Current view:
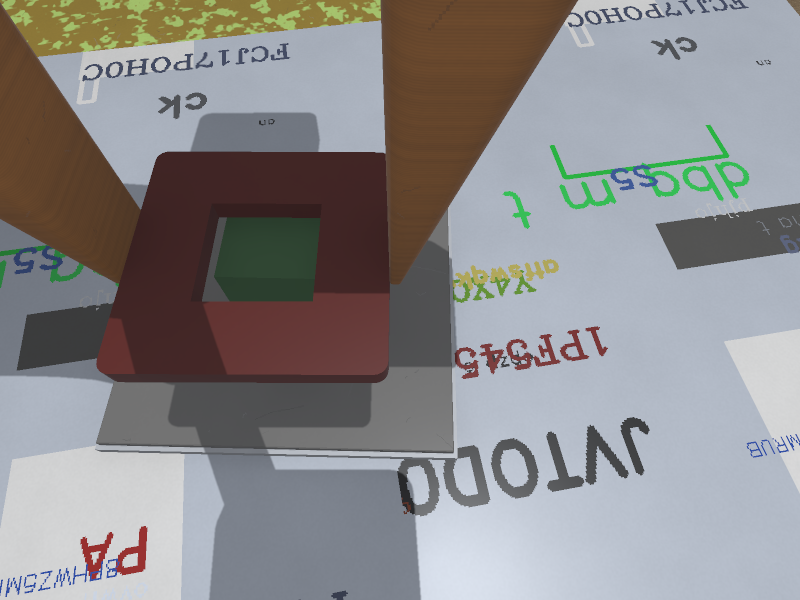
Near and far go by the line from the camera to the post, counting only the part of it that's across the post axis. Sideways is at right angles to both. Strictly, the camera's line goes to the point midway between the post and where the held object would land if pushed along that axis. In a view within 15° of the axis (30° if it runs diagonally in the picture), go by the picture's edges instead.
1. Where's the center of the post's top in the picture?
[274, 233]
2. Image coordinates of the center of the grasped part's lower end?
[265, 262]
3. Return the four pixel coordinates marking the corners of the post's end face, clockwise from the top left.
[232, 192], [330, 194], [320, 279], [213, 276]
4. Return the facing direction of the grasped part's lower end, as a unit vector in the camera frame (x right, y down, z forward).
[0.00, 0.46, 0.89]
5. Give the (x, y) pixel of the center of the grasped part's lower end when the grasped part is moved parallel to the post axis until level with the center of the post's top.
[266, 265]
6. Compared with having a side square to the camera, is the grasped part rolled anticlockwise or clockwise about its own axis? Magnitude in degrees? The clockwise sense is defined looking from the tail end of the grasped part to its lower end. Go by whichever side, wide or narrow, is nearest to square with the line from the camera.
clockwise, 27°
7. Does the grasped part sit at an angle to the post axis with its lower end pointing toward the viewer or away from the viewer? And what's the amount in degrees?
0°
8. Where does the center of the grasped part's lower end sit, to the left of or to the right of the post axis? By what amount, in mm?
left, 4.3 mm
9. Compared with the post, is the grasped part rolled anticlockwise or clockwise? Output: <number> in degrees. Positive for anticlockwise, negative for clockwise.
1
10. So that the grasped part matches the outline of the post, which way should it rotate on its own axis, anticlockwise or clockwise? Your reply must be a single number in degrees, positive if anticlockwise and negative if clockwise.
-1
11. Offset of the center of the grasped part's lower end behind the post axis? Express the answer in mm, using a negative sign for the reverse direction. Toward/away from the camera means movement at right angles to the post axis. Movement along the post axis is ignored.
-7.5
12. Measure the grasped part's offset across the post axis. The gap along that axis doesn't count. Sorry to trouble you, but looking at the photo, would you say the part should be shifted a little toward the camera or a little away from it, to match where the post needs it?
away
